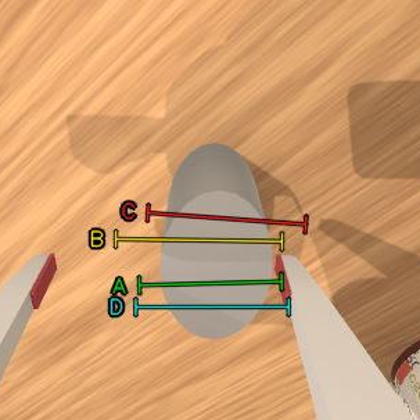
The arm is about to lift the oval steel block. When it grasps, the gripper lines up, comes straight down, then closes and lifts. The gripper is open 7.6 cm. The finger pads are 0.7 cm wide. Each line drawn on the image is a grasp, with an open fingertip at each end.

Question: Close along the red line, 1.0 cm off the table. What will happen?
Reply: It's held firmly, and lifts cleanly.
